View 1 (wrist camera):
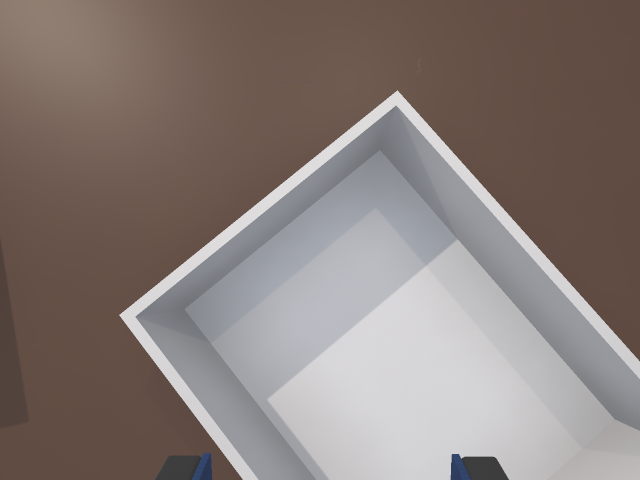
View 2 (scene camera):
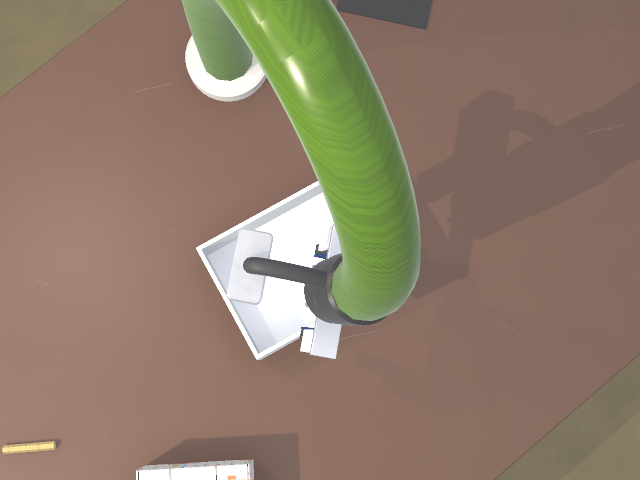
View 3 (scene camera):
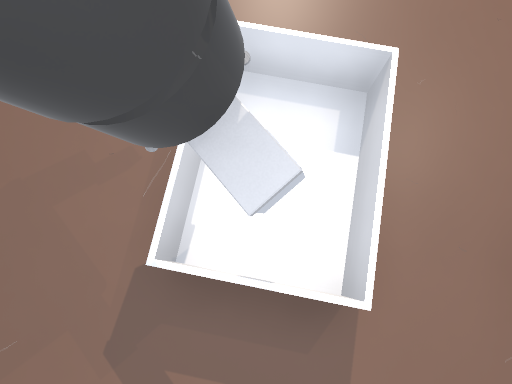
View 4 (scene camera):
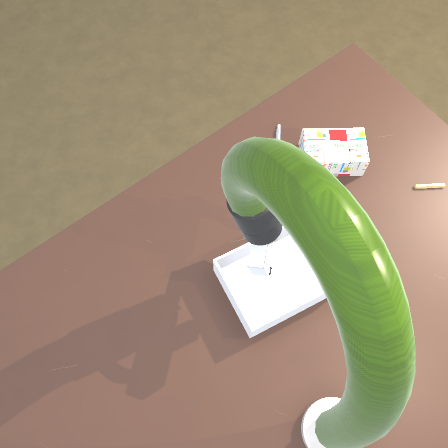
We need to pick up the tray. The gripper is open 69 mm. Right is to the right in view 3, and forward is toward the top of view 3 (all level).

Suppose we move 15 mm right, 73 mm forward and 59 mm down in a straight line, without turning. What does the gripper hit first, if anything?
The tray
